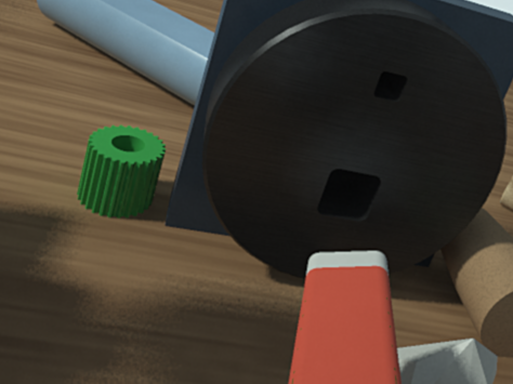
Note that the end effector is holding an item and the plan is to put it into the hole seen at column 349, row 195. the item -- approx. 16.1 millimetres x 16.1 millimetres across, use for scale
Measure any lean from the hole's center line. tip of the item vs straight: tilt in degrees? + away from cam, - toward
+16°

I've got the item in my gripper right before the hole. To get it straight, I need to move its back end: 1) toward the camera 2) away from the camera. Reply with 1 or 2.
2

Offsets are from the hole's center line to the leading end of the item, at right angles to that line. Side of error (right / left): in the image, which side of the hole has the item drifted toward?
Left

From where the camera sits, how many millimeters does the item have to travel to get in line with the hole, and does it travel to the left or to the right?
6.6 mm, to the right

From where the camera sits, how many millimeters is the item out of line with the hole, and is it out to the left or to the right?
6.6 mm, to the left

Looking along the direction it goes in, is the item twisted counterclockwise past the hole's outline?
Yes.

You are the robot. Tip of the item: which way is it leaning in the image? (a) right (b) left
a

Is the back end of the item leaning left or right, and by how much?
Left, 7°

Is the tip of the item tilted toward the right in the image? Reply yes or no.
yes

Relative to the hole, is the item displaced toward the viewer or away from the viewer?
Toward the viewer

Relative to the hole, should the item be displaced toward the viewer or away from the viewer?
Away from the viewer
